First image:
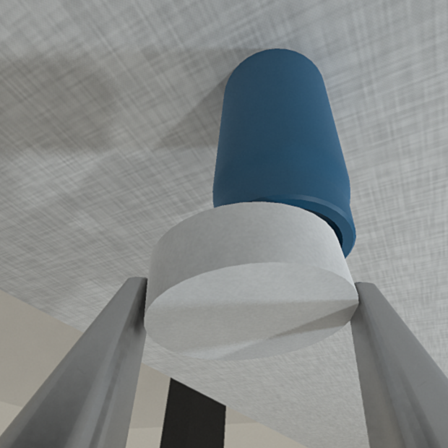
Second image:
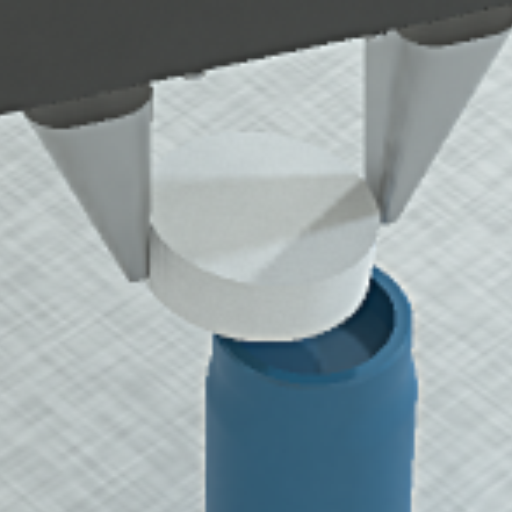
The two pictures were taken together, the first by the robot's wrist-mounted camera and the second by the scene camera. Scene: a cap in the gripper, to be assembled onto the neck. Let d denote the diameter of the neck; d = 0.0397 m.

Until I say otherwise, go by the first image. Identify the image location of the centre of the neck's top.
x=282, y=247
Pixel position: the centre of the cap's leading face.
x=244, y=267
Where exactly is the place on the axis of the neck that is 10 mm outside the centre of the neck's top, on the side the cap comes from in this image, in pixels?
x=284, y=277
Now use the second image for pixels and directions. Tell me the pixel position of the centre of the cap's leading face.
x=253, y=263
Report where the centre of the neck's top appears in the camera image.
x=313, y=316
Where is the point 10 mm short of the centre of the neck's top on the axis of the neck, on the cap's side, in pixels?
x=314, y=279
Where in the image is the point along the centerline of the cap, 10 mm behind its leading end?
x=259, y=225
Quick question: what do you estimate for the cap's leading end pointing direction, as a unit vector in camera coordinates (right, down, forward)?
[-0.10, 0.70, 0.71]
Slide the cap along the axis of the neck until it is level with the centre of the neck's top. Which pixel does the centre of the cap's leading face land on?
x=252, y=305
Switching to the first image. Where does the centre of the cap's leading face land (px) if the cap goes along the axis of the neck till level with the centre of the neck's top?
x=245, y=231
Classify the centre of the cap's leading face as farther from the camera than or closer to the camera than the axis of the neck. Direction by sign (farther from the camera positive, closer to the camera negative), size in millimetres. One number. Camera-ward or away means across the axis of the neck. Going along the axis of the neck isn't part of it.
-7.2
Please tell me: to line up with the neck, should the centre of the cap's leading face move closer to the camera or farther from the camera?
Farther
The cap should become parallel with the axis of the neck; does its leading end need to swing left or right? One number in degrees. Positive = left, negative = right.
-7
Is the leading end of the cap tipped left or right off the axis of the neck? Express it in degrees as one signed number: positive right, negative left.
-7
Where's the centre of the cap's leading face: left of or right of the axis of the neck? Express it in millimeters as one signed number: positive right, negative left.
-10.0
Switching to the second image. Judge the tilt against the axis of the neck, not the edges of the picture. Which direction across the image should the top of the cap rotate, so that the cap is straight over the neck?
Left
